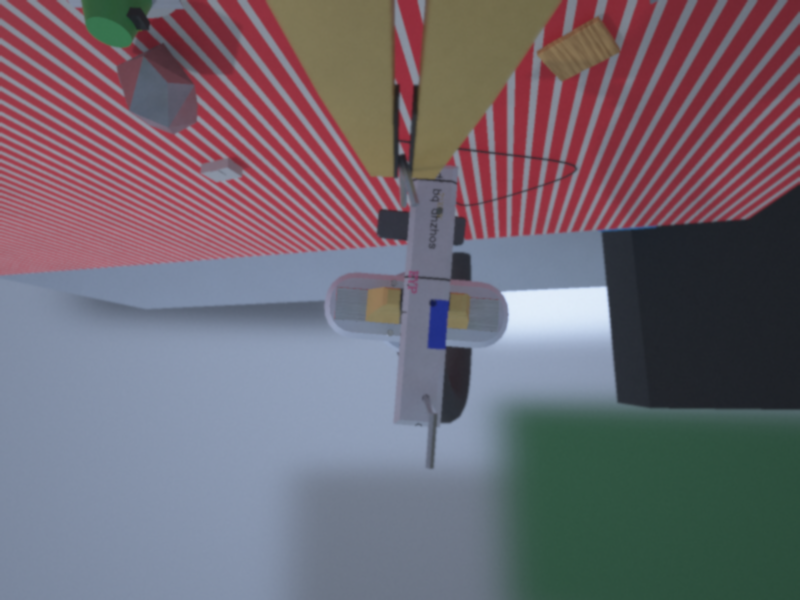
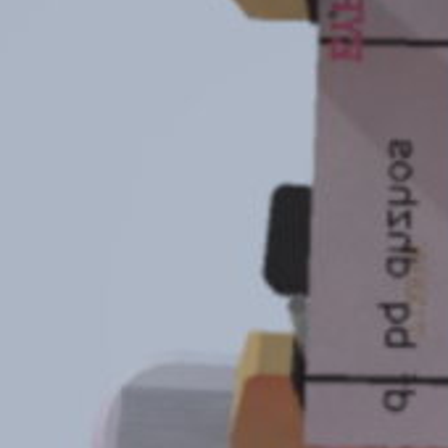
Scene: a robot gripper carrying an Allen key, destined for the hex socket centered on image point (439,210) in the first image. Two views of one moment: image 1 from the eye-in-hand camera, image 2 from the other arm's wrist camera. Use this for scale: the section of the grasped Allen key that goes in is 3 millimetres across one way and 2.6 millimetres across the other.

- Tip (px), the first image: [403, 204]
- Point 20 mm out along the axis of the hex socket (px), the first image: [444, 196]
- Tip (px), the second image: [297, 303]
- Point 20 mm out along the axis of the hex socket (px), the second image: [409, 321]
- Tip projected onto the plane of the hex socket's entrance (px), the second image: [296, 301]
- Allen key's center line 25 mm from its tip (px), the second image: [306, 338]
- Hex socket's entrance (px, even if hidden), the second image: [411, 296]
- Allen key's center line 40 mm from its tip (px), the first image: [402, 166]
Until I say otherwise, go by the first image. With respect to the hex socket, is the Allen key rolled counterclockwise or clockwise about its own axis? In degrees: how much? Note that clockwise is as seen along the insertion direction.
Unclear from this view: somewhere between 4° clockwise and 24° counterclockwise. A closer look or another angle would help.
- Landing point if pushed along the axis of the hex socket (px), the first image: [403, 205]
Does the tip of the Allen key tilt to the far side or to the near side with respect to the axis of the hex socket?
Near side
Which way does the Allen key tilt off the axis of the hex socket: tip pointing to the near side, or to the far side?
Near side
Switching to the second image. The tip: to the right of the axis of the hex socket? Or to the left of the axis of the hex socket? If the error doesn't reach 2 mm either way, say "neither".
Left
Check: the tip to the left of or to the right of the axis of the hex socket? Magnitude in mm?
Left, 16 mm
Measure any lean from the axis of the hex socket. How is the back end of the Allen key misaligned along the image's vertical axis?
Tilted down
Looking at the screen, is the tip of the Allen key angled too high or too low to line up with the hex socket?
Too high
